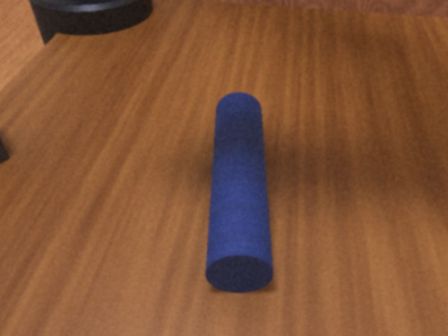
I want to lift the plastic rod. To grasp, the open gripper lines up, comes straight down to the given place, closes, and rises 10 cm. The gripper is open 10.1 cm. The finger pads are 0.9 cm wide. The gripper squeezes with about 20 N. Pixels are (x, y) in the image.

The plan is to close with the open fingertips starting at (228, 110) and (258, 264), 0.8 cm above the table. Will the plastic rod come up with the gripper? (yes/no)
no
